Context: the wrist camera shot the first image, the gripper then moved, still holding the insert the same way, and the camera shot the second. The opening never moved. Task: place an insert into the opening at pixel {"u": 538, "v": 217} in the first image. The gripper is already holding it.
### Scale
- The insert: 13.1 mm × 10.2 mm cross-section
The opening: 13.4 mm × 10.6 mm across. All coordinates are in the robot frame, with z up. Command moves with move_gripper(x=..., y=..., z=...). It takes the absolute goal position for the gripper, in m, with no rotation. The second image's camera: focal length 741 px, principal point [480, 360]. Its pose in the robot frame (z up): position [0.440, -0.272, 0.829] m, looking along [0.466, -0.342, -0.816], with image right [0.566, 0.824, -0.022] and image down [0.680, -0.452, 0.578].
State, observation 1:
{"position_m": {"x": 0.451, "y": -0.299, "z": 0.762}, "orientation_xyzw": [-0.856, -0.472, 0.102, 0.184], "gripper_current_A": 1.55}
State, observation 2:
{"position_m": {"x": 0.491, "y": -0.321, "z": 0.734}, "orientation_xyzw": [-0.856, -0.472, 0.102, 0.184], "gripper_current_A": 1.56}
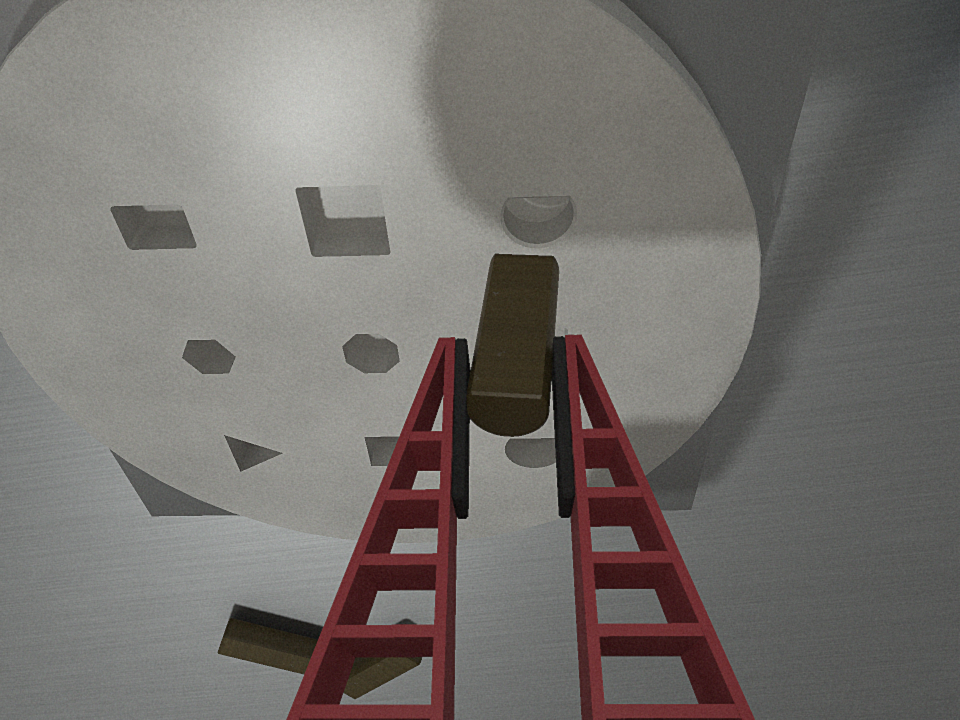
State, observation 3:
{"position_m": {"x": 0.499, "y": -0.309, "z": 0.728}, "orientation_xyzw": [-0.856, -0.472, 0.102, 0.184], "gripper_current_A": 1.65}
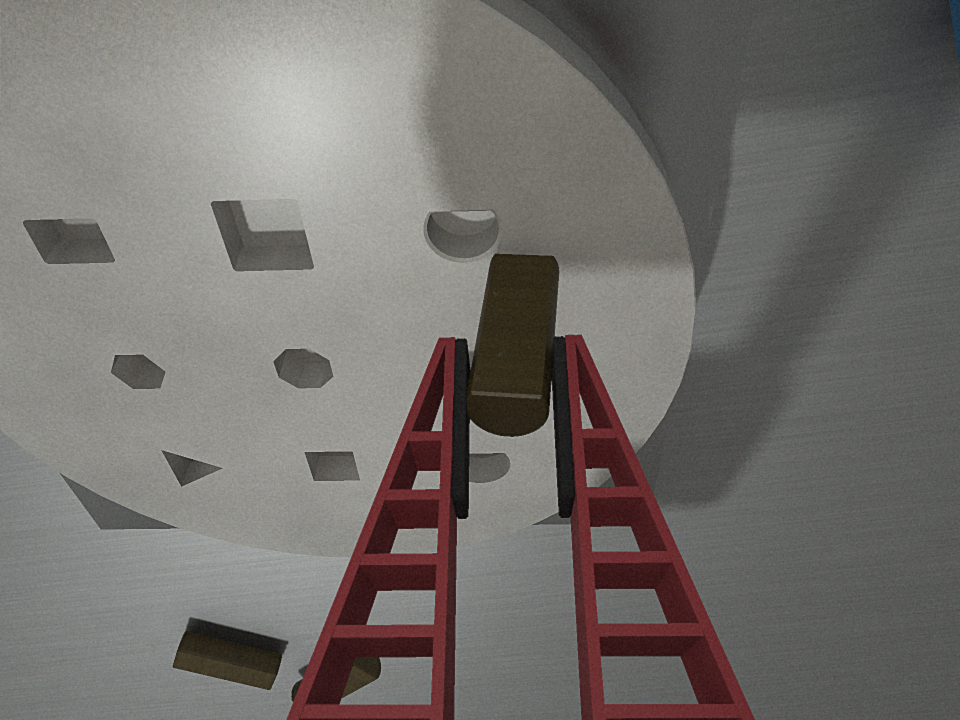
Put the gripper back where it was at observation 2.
move_gripper(x=0.491, y=-0.321, z=0.734)
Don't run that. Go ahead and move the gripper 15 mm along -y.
move_gripper(x=0.499, y=-0.324, z=0.728)
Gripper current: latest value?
1.65 A
